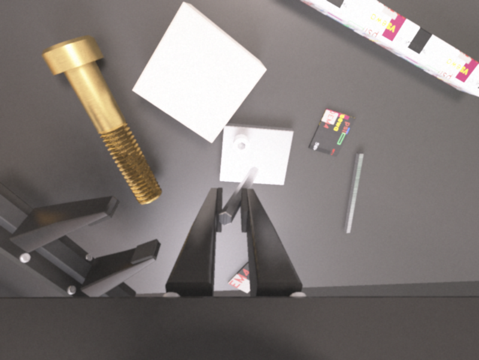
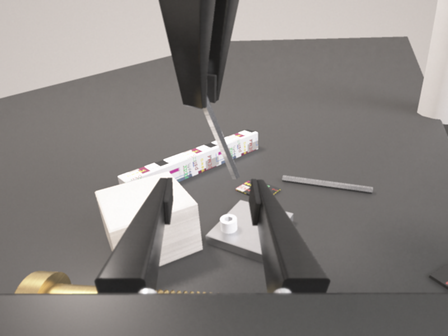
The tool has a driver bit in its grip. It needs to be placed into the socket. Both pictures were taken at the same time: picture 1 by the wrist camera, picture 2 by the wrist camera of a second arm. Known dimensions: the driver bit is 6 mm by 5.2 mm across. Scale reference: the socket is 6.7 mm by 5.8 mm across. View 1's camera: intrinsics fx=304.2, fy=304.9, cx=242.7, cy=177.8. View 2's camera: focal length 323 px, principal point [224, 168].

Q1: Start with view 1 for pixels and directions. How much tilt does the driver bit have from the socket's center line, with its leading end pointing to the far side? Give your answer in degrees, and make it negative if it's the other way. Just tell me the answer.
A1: 14

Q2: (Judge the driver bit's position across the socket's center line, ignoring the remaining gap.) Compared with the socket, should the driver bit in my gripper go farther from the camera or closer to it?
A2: It should go closer to the camera.

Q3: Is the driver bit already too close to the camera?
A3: No

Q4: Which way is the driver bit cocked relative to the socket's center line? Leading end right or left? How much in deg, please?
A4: 12° right

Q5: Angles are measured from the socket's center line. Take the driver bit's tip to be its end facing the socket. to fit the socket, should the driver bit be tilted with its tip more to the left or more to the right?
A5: left

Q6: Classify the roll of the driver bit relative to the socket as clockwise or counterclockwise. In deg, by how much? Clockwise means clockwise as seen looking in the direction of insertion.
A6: Hard to tell from this view: somewhere between 16° clockwise and 12° counterclockwise. A closer look or another angle would help.

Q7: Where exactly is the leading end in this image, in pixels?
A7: [254, 170]

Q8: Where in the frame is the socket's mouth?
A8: [241, 146]

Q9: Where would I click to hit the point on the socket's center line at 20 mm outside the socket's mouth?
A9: [242, 157]

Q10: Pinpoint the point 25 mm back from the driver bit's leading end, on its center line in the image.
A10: [247, 181]

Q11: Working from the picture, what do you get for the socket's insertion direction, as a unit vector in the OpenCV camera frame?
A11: [-0.05, -0.47, 0.88]

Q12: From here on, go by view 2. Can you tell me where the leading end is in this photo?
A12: [236, 177]

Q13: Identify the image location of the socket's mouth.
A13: [228, 218]

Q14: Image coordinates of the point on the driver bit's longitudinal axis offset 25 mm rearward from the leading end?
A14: [223, 146]

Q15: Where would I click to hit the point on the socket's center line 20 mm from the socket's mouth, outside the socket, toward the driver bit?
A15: [226, 194]

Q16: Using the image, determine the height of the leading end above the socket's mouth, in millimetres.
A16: 30

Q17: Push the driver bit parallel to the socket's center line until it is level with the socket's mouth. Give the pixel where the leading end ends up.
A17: [238, 214]

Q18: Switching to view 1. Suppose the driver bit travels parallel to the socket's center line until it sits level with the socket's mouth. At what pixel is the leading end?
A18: [251, 151]

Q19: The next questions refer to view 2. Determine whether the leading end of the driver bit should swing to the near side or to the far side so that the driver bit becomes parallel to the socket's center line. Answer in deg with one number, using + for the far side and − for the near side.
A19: -8

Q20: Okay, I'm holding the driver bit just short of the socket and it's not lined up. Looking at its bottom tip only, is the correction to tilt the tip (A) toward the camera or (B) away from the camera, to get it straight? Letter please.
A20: A

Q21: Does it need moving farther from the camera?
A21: No.

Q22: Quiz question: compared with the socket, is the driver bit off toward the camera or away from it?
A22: Away from it
